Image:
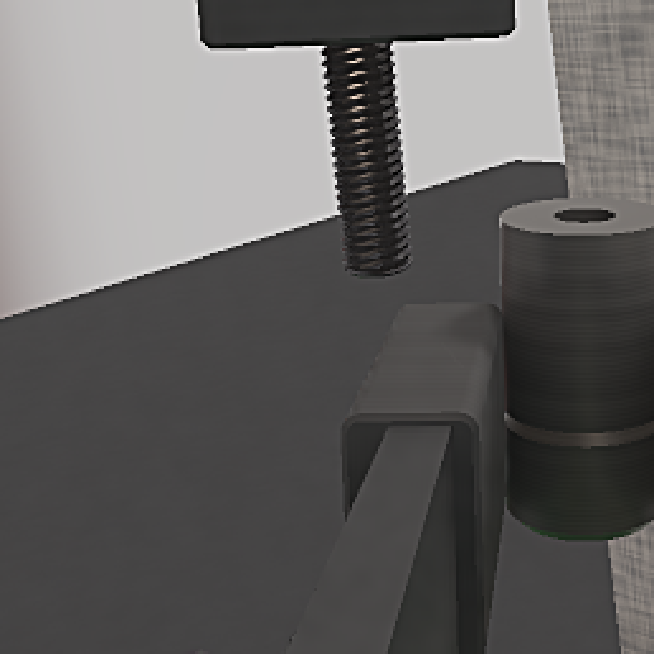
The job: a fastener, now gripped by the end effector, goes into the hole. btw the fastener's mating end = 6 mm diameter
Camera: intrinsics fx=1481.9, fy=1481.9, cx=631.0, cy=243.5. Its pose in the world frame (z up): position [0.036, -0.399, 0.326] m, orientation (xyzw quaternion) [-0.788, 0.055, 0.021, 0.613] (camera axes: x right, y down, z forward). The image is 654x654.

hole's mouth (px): (584, 215)
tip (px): (378, 265)
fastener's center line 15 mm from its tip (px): (361, 97)
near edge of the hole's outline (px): (587, 222)
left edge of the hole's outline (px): (553, 216)
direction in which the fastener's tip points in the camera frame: [0.03, 0.93, 0.37]
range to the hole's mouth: 14.9 cm
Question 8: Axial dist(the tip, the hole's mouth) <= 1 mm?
yes
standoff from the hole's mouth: 0.5 mm
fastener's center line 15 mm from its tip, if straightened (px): (371, 92)
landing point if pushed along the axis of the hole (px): (378, 271)
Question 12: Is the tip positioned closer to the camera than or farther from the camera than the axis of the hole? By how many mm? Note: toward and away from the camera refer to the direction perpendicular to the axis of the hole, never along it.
closer, 20.4 mm
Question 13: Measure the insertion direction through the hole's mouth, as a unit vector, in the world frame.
[-0.10, -0.01, -0.99]
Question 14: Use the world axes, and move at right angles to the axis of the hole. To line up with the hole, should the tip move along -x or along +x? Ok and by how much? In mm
+x, 18.3 mm
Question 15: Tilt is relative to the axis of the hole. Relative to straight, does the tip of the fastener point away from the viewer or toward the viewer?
away
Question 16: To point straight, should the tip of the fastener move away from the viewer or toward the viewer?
toward
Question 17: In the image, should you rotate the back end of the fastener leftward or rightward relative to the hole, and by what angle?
Rightward, 2.3°
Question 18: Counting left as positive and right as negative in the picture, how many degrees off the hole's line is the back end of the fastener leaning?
2.3°
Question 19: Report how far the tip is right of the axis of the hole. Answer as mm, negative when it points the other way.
-19.2
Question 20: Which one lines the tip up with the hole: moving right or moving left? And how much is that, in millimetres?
right, 19.2 mm
